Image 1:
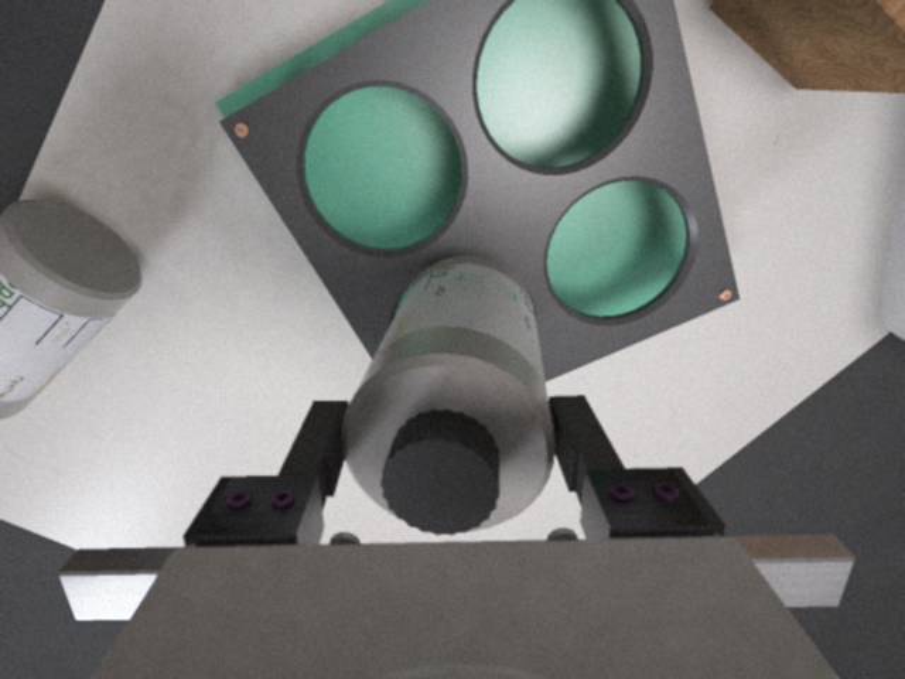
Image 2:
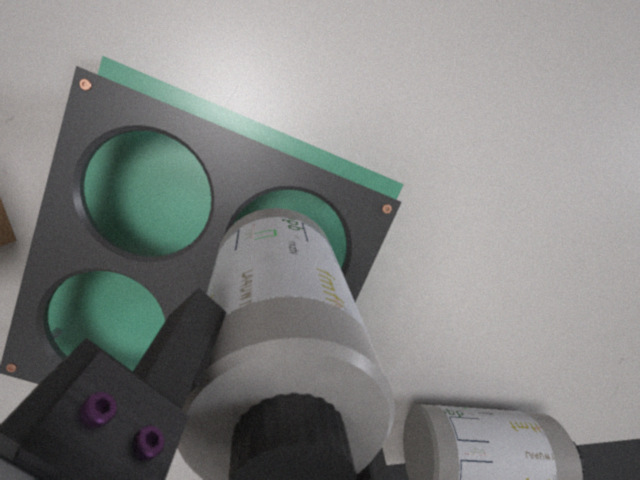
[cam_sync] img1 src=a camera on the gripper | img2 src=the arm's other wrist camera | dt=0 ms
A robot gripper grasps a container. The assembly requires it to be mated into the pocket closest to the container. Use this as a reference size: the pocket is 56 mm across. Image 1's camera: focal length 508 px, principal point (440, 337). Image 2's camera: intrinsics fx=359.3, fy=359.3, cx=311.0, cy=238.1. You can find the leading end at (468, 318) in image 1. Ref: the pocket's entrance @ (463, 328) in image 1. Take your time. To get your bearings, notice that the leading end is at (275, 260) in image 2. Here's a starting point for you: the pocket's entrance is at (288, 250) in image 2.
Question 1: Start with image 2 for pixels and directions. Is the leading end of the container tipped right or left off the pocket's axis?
left

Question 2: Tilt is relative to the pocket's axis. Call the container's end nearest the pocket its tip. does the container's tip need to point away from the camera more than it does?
yes

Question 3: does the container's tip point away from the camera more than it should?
no

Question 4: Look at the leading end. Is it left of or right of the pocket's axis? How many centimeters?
left, 0.6 cm

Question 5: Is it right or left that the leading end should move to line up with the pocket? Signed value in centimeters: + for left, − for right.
-0.6

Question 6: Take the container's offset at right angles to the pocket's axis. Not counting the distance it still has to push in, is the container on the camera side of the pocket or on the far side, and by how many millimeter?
On the far side, 4 mm.

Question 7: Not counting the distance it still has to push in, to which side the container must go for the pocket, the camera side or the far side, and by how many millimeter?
To the camera side, 4 mm.
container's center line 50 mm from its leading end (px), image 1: (458, 377)
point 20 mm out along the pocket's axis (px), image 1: (468, 351)
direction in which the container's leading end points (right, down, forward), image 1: [0.11, -0.40, 0.91]
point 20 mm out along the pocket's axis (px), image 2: (288, 263)
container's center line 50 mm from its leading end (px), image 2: (280, 328)
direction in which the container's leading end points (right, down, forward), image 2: [-0.13, -0.39, 0.91]
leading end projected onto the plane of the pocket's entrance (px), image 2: (275, 257)
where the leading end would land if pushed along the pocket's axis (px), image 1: (467, 313)

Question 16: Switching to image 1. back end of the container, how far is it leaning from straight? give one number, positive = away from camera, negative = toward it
-6°

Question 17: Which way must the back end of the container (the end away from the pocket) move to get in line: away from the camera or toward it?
Away from the camera
